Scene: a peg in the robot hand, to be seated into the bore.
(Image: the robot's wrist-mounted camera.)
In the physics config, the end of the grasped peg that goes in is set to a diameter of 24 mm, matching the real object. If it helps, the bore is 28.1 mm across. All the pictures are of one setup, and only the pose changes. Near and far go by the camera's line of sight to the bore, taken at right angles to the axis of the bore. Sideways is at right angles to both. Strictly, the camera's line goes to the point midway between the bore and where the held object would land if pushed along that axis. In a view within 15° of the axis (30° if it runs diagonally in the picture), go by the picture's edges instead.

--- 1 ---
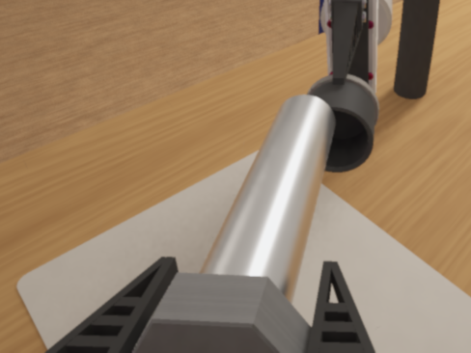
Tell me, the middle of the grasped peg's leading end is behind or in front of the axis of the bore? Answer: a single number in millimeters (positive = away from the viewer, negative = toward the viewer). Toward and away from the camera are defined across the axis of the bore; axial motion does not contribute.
-6.3
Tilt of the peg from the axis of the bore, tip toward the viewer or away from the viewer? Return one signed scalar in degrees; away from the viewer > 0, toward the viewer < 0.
0

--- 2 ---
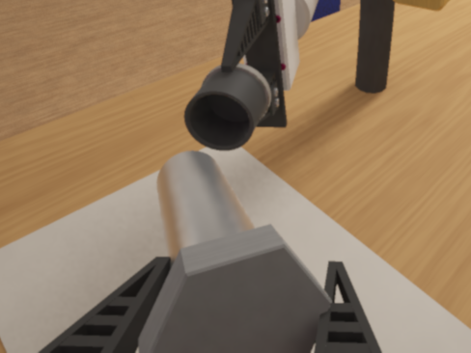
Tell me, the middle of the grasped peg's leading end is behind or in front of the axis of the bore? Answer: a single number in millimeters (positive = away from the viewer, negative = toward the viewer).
5.3
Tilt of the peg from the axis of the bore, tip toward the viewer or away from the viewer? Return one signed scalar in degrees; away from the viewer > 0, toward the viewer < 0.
31

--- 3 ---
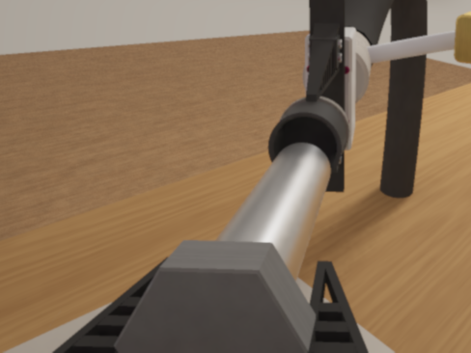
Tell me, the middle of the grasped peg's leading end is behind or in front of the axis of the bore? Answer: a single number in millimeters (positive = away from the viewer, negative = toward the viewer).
5.7
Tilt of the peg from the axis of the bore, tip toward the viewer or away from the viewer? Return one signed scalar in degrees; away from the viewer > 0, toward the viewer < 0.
1

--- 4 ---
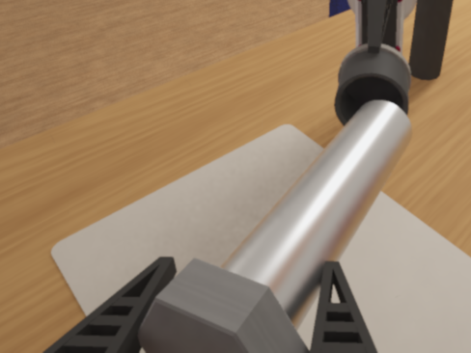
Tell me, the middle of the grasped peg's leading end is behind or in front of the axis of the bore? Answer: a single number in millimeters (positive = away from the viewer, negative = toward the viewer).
-1.3
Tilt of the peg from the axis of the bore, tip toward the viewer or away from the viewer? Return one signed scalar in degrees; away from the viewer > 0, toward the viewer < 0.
0

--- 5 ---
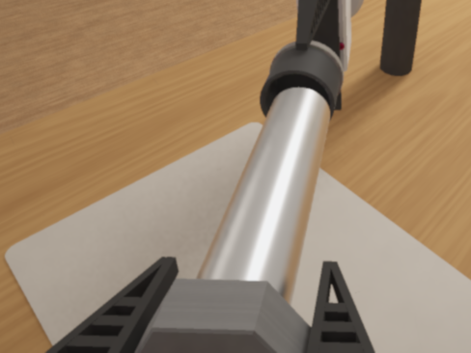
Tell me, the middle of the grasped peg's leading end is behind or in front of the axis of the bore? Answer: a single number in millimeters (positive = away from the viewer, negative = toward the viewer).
-3.6
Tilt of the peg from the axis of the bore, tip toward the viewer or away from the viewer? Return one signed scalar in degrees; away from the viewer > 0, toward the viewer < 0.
0

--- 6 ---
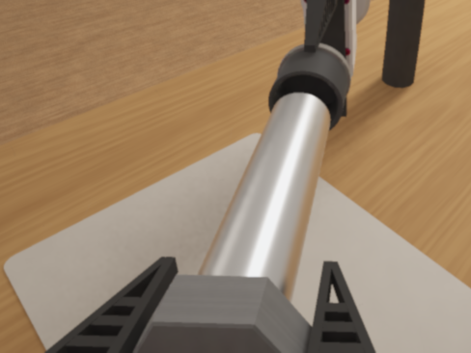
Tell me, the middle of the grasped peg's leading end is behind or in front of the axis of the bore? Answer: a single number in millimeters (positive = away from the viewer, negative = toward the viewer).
0.0
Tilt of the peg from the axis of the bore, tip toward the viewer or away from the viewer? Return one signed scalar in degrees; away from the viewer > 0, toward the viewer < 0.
0

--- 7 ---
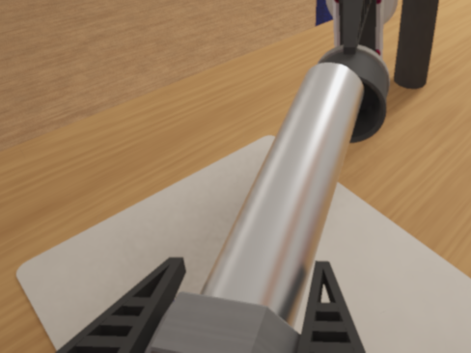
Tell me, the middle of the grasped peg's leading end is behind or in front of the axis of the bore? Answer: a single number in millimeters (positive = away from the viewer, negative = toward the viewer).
-11.3
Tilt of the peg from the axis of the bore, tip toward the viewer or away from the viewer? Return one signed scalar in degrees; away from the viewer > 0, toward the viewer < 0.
-13
